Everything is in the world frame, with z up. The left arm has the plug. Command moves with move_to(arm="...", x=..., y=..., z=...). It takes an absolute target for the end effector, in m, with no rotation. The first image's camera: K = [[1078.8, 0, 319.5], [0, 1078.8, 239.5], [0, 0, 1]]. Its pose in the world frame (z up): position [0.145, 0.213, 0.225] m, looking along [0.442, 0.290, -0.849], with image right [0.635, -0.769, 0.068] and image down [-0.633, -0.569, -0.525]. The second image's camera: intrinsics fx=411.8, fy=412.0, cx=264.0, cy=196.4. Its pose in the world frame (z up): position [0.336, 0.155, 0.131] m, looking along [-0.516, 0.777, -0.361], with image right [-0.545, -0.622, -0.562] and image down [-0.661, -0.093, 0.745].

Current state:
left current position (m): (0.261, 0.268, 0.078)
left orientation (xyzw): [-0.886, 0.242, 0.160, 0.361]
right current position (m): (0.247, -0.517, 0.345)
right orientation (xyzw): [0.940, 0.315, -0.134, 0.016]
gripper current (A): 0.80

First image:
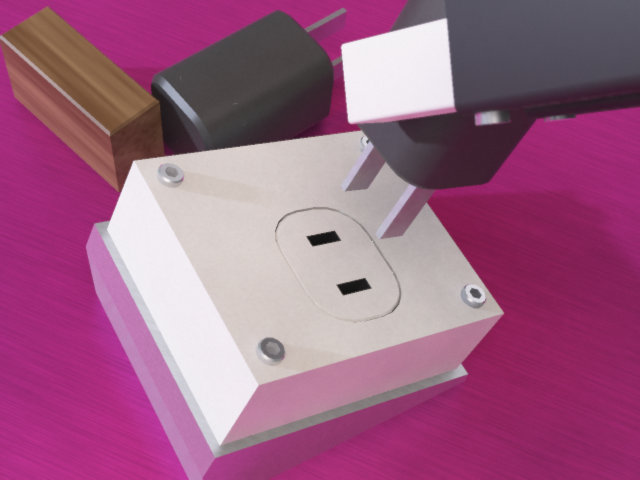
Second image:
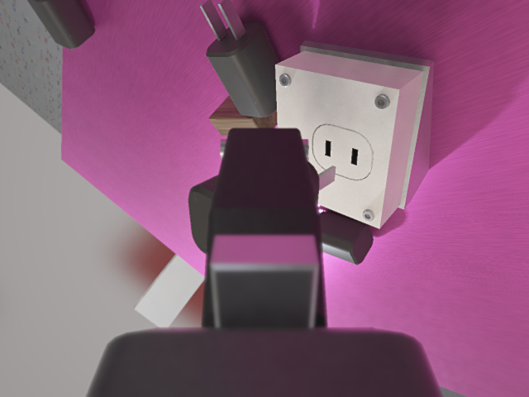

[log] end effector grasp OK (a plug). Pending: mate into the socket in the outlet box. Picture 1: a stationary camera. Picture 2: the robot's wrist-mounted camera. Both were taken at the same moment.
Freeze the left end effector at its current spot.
move_to(arm="left", x=0.261, y=0.268, z=0.078)

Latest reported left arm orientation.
[-0.886, 0.242, 0.160, 0.361]

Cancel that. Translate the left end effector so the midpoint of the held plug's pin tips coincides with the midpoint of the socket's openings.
move_to(arm="left", x=0.255, y=0.270, z=0.064)
